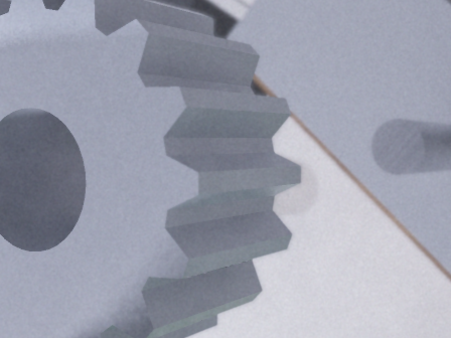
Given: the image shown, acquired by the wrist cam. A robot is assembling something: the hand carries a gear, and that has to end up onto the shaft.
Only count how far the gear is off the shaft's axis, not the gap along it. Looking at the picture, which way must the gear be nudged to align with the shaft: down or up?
Up
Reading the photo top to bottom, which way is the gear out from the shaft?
Toward the bottom
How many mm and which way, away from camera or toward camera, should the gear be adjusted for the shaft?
6.4 mm toward the camera.
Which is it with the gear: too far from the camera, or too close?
Too far from the camera, 6.4 mm.
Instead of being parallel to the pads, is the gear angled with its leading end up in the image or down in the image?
Up
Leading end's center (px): x=157, y=172
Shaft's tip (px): x=397, y=146
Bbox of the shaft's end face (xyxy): [371, 118, 423, 174]
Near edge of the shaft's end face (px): x=424, y=146
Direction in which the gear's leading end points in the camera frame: [0.39, -0.04, 0.92]
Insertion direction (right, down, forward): [0.38, -0.02, 0.92]
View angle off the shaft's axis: 21°
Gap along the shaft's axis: 71.2 mm
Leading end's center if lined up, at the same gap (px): x=197, y=143
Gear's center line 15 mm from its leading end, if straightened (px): x=68, y=176
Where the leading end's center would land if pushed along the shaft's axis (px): x=370, y=163
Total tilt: 1°
